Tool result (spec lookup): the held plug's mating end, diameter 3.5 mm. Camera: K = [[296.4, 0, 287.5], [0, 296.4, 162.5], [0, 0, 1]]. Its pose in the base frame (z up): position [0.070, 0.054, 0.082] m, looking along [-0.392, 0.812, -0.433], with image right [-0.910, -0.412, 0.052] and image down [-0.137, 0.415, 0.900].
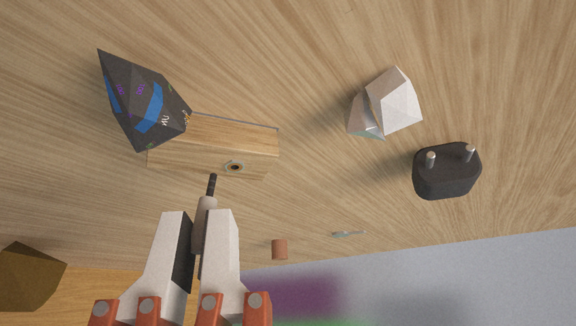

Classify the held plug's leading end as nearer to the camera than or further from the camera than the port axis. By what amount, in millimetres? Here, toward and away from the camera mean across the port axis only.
3 mm further
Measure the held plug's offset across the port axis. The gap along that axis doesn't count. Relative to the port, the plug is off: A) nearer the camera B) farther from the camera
B
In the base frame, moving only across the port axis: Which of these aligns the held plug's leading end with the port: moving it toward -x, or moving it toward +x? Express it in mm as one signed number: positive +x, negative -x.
-9
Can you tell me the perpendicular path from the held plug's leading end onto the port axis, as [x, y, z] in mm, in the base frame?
[-8.8, -5.6, -0.9]
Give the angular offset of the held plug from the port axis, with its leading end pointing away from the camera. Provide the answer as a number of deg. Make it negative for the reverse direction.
-2
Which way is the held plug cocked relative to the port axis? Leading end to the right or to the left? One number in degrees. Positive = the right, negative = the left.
+9
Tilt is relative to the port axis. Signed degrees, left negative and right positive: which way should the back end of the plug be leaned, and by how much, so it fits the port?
+9°
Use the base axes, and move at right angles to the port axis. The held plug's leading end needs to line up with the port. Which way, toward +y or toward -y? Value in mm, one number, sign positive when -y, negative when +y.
+6
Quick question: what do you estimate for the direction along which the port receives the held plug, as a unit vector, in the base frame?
[0.00, 0.16, -0.99]
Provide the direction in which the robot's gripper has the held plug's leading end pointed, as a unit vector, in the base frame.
[-0.14, 0.09, -0.99]
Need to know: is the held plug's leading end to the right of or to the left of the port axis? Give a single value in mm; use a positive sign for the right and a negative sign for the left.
-10
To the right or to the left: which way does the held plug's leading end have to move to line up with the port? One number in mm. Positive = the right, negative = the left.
+10
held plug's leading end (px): (213, 174)
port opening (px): (234, 167)
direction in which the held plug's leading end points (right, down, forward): [0.04, -0.83, 0.56]
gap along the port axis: 2 mm
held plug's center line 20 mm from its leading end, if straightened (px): (212, 212)
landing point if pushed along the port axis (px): (213, 171)
